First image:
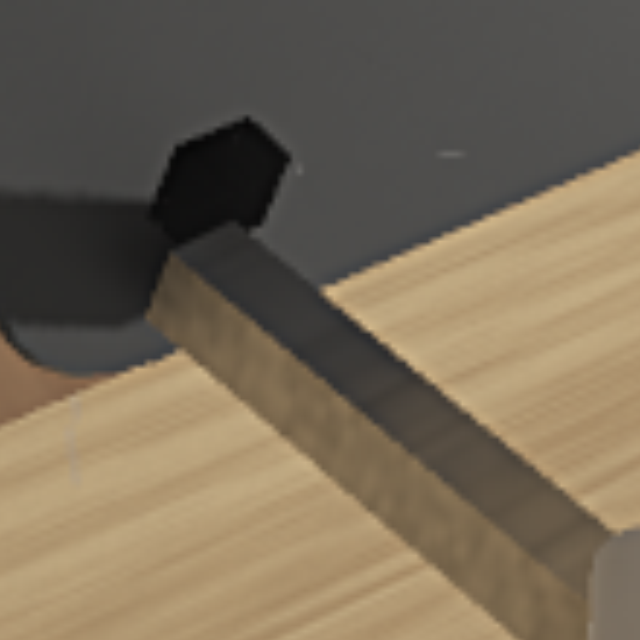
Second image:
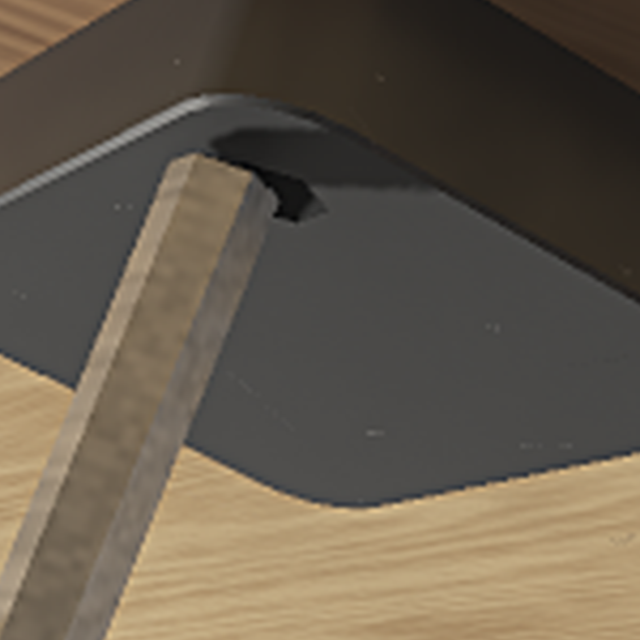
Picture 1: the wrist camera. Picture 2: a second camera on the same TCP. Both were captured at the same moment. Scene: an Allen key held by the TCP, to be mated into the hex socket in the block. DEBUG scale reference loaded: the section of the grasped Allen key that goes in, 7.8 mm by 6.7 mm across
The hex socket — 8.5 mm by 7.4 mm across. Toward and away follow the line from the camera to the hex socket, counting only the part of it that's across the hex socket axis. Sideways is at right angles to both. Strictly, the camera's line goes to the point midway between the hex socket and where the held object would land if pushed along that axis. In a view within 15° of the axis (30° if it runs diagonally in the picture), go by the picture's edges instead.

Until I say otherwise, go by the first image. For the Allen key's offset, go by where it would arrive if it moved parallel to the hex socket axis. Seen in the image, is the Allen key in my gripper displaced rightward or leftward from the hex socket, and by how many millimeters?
Leftward, 4.0 mm
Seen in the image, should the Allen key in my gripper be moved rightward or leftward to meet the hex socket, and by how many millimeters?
Rightward, 4.0 mm
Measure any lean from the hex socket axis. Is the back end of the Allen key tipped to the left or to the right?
right
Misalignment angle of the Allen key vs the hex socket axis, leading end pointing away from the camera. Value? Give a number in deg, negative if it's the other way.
-3
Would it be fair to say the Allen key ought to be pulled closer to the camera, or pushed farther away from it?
pulled
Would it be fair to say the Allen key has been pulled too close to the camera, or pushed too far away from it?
pushed
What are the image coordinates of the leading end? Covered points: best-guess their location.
(203,281)
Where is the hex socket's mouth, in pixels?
(219,186)
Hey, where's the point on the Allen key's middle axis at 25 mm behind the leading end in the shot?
(504,534)
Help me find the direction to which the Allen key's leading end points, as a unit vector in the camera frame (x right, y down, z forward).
[-0.70, -0.48, 0.53]
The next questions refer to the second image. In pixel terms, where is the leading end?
(227,174)
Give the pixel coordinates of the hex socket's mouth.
(269,193)
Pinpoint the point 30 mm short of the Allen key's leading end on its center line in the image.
(59,589)
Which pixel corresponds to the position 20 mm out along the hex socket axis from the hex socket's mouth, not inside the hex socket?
(181,458)
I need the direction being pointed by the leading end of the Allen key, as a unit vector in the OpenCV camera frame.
[0.36, -0.90, 0.24]
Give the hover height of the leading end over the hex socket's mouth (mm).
1.4 mm
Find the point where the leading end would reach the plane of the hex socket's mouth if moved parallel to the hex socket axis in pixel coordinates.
(233,156)
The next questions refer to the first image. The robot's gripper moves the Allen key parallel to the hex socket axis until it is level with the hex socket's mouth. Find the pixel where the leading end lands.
(190,267)
